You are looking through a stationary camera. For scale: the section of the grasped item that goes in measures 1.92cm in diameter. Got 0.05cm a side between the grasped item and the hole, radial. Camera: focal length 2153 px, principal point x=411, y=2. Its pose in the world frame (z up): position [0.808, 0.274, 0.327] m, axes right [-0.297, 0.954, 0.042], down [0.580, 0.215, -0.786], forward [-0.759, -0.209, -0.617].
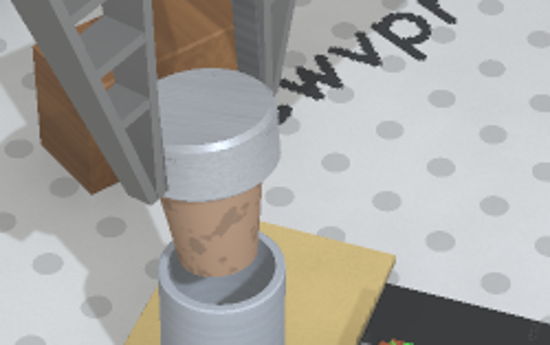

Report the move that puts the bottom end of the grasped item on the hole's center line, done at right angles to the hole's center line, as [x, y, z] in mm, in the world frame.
[0.5, 0.8, 0.0]

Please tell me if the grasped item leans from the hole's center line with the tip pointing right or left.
Right

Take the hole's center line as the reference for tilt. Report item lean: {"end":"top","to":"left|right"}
{"end":"top","to":"left"}

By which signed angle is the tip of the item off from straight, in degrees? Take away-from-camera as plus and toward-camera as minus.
-8°

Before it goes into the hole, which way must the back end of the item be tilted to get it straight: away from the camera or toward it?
The back end must be tilted 8° toward the camera.

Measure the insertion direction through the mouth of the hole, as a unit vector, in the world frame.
[0.00, 0.00, -1.00]

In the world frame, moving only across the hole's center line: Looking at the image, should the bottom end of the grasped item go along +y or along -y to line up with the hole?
+y
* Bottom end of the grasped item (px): x=218, y=252
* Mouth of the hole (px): x=221, y=265
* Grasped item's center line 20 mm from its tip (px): x=207, y=164
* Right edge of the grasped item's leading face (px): x=257, y=248
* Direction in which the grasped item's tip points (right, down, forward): [0.05, 0.86, 0.51]
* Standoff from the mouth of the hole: 2.7 mm
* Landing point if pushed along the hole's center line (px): x=218, y=263
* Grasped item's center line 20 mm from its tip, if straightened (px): x=216, y=173
